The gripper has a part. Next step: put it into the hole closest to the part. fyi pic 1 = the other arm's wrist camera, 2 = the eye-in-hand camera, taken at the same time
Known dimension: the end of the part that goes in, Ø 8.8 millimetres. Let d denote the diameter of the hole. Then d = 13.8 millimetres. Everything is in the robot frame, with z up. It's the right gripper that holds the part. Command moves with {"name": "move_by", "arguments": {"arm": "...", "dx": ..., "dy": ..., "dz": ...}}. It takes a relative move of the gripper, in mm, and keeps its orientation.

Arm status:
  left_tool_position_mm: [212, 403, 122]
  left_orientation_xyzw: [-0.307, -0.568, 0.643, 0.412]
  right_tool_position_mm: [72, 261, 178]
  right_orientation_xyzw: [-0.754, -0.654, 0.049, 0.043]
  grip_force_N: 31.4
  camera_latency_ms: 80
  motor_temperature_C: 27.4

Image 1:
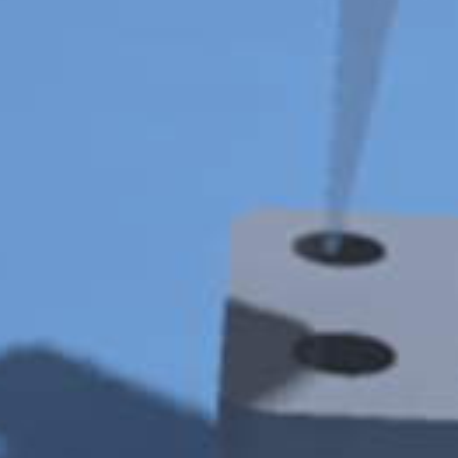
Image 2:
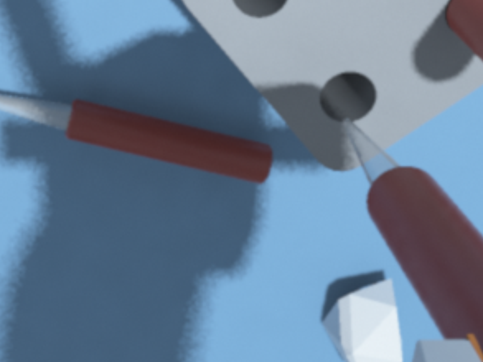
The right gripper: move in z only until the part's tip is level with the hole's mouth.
{"name": "move_by", "arguments": {"arm": "right", "dx": 0, "dy": 0, "dz": -13}}
